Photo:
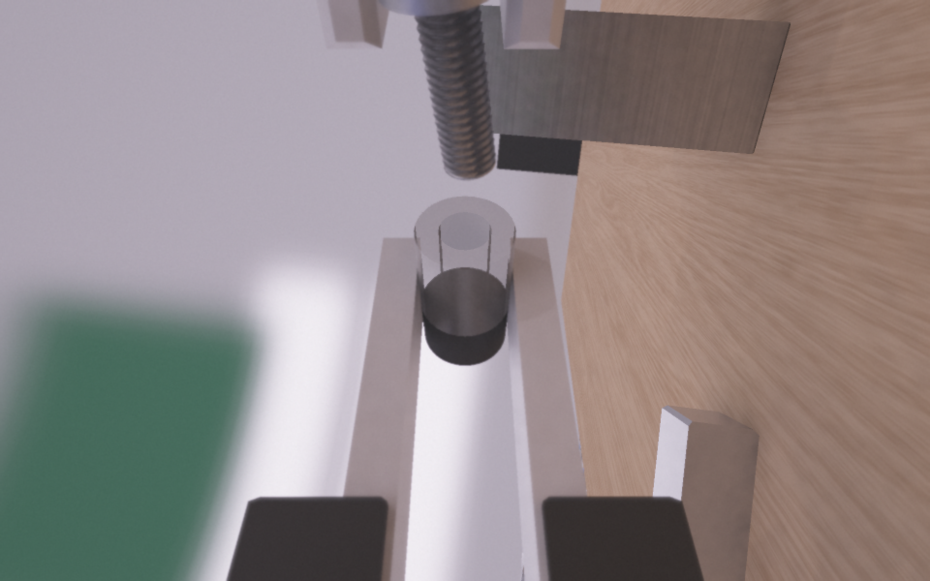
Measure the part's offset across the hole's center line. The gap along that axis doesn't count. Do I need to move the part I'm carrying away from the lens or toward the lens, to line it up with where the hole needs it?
I need to move it toward the lens.
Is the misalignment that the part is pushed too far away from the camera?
Yes
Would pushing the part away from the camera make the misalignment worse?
Yes
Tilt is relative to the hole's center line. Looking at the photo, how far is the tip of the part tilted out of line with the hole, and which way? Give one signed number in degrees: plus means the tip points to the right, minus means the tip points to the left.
7°
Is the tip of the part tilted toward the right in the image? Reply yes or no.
yes
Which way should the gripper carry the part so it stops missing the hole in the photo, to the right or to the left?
It should carry it to the left.
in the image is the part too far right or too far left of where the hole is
too far right
